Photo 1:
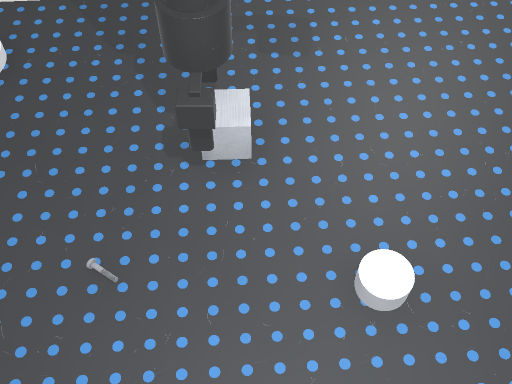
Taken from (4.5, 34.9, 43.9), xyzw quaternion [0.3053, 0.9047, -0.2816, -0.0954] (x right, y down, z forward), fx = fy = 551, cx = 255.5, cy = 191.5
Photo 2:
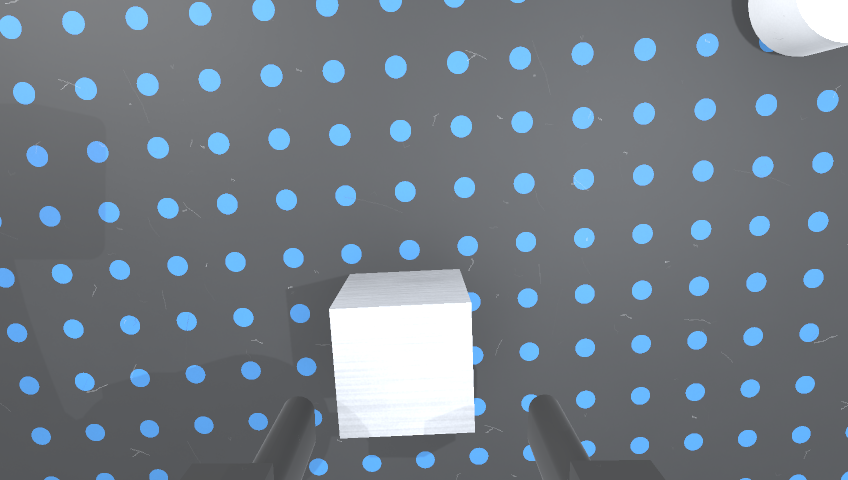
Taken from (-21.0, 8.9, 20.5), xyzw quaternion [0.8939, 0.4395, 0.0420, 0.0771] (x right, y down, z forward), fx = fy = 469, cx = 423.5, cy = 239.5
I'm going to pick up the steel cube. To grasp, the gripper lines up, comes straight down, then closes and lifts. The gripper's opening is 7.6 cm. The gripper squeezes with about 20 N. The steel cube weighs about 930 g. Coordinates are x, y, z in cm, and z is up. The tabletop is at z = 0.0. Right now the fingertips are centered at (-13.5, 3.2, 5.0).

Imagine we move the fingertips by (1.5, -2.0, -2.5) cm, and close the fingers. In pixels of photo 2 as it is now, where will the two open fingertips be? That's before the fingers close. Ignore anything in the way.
(314, 441) and (495, 440)

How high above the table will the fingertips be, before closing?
2.5 cm

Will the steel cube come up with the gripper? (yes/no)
no
